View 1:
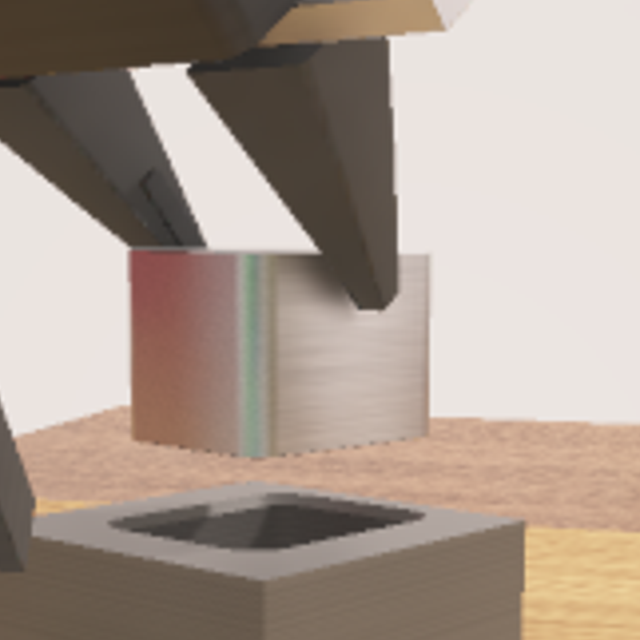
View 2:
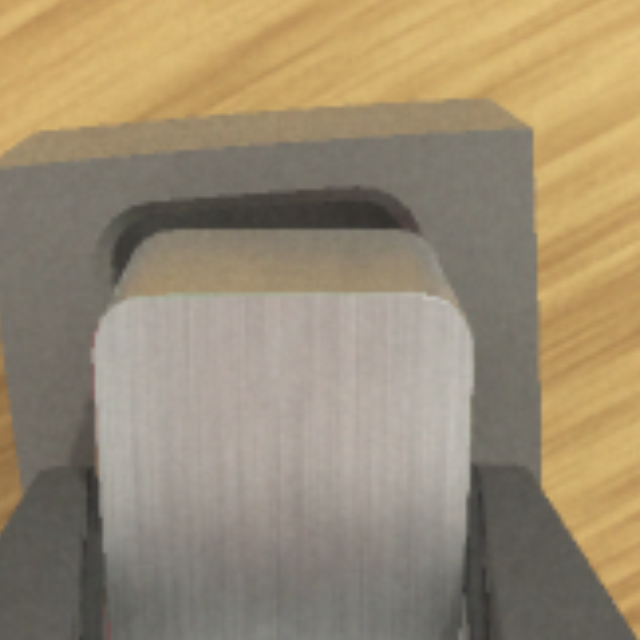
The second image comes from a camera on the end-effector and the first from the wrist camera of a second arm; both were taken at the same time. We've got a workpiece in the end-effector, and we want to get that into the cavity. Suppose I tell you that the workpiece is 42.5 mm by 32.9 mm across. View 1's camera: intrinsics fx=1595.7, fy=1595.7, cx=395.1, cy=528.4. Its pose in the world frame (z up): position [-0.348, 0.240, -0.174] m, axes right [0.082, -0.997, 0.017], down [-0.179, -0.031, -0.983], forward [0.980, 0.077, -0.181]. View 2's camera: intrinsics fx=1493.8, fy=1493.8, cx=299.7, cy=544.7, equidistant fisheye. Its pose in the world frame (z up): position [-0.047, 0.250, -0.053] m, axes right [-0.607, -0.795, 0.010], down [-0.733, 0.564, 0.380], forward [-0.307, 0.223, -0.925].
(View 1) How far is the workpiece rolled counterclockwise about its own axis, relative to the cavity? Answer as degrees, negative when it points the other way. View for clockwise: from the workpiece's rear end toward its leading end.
-4
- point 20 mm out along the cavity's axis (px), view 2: (266,448)

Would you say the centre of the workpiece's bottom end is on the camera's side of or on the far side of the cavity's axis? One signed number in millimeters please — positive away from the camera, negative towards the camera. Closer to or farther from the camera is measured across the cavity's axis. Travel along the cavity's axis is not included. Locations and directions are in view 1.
-0.7

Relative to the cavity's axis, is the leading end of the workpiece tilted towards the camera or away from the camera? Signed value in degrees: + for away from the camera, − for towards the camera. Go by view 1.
0
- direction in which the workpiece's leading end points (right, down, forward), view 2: [-0.01, -0.39, 0.92]
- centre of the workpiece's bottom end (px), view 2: (284,421)
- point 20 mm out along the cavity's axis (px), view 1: (270,401)
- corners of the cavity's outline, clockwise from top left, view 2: (104,222), (404,200), (421,555), (144,574)
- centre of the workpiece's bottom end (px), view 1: (282,437)
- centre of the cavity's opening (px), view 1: (270,519)
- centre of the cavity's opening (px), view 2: (268,393)
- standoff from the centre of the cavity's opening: 14.0 mm
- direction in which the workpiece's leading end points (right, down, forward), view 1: [-0.01, 0.98, 0.19]
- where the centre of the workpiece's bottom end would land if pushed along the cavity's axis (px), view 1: (282,520)
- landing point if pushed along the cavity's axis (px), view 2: (284,385)
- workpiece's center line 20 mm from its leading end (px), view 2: (284,486)
